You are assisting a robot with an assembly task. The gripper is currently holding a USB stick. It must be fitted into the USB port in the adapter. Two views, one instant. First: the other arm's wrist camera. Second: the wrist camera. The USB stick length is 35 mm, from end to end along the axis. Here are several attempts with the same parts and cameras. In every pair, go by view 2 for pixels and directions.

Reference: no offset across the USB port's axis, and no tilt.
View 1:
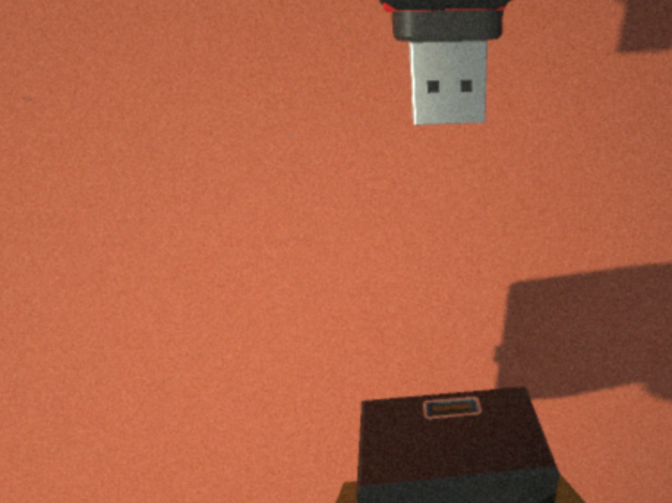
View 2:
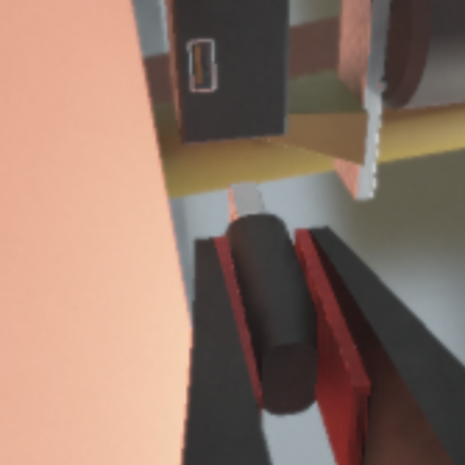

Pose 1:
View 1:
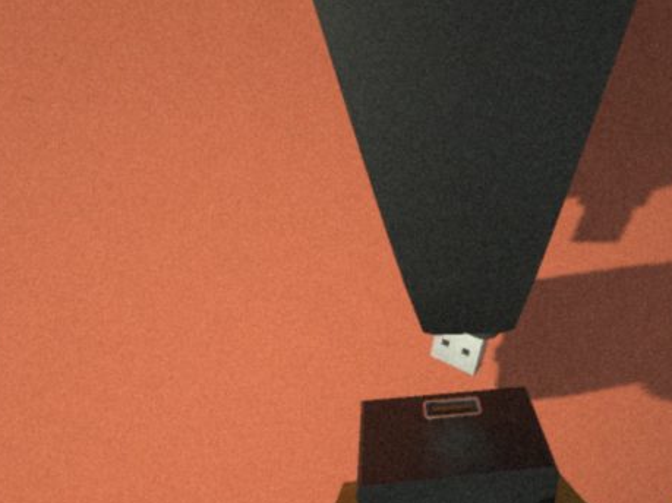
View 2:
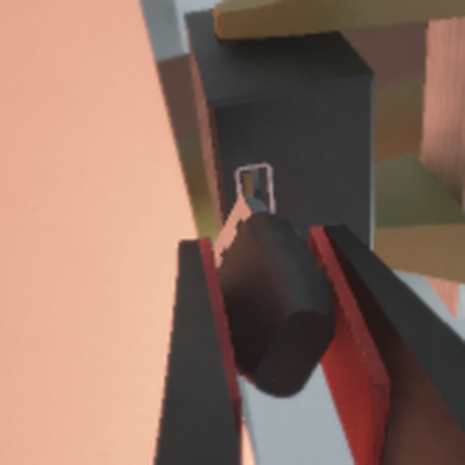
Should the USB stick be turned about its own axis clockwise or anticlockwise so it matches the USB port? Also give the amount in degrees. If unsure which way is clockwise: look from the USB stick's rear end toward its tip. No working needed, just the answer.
34° anticlockwise

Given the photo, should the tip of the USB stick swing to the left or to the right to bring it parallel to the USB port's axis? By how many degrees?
5° right

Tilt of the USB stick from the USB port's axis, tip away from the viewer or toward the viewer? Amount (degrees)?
10° away
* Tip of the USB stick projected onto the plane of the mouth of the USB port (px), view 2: [228, 195]
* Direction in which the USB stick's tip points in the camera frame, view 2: [-0.09, -0.33, 0.94]

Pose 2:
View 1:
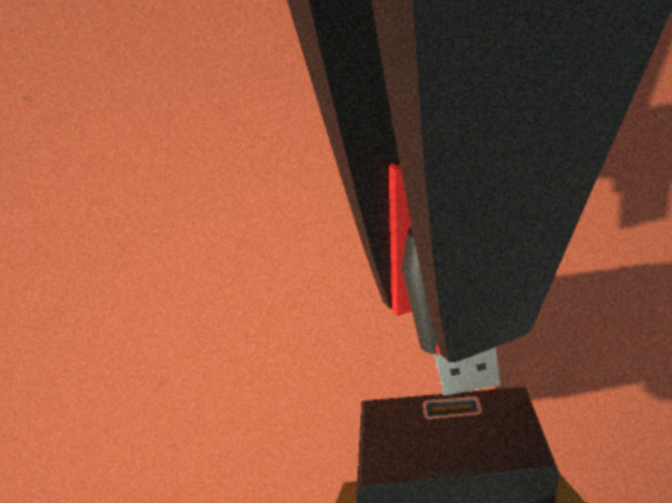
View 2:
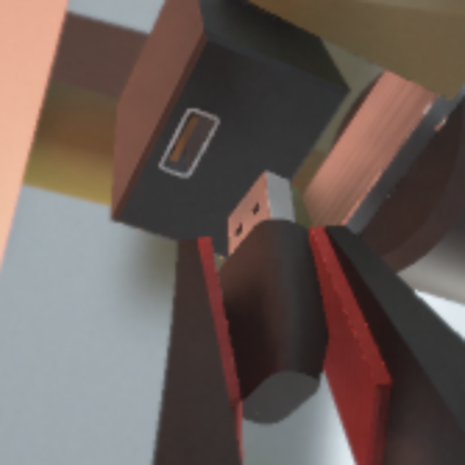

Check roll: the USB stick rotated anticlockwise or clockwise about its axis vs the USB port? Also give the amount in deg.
2° clockwise

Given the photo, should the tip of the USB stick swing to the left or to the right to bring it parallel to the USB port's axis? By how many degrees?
5° left

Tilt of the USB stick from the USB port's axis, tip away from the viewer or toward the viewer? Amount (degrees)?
6° toward
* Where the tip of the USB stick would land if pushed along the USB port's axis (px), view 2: [245, 149]
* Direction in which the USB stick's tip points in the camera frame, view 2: [0.03, -0.65, 0.76]
